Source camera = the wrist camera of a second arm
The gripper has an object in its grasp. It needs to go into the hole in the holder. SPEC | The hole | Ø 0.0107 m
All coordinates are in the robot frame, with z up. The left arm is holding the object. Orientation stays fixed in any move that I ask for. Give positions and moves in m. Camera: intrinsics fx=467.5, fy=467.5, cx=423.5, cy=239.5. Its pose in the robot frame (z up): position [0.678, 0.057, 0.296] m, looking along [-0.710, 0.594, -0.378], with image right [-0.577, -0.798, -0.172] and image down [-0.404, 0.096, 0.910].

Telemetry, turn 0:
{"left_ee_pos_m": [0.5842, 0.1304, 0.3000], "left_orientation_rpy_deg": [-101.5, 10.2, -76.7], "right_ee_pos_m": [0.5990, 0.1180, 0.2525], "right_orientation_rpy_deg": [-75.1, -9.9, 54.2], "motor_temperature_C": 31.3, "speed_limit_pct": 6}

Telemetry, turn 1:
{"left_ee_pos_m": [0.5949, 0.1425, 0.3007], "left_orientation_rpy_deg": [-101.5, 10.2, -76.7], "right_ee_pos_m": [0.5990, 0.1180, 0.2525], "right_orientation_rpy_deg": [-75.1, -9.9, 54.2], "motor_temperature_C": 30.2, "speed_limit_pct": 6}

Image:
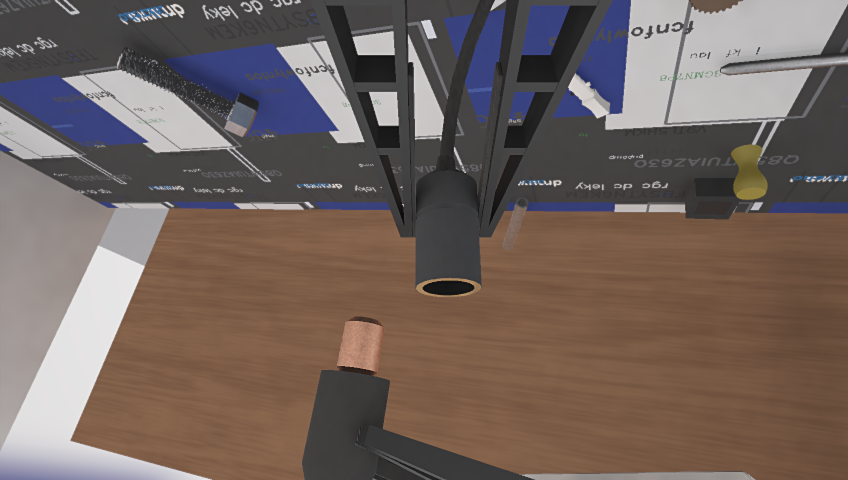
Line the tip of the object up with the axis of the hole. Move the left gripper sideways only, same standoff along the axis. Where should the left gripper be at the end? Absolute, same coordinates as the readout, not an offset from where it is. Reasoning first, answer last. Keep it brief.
Now at [0.5949, 0.1425, 0.3007]
Move by [0.0097, -0.0311, -0.0035]
x: 0.5949 + 0.0097 = 0.6046
y: 0.1425 - 0.0311 = 0.1114
z: 0.3007 - 0.0035 = 0.2972
Answer: [0.6046, 0.1114, 0.2972]
